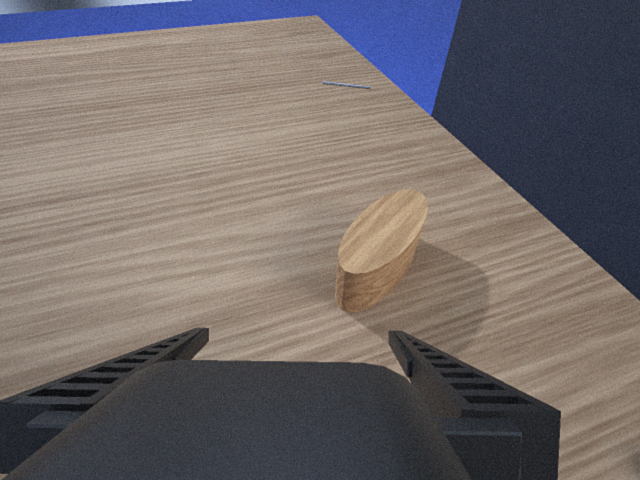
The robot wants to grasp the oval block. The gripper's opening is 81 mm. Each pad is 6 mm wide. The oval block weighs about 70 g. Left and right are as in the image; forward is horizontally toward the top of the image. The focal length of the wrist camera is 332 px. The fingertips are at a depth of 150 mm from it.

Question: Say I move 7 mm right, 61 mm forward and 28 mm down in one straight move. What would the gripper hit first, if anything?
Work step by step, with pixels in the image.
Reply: Path of the gripper's tip: [298, 335] to [316, 266]
Height above the table: 54 mm to 25 mm
After 53 mm, a finger hits the oval block at [381, 273].
Answer: The oval block

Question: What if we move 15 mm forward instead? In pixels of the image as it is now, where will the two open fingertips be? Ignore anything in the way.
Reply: [216, 305] and [383, 307]

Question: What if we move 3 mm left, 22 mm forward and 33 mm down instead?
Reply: [227, 326] and [369, 328]

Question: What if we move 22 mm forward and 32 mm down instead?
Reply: [231, 324] and [374, 326]

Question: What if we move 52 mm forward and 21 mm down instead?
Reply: [237, 269] and [371, 271]

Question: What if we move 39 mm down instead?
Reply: [227, 368] and [376, 370]

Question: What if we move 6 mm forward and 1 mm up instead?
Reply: [212, 321] and [386, 324]

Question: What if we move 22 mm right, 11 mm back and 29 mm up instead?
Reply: [244, 326] and [466, 329]
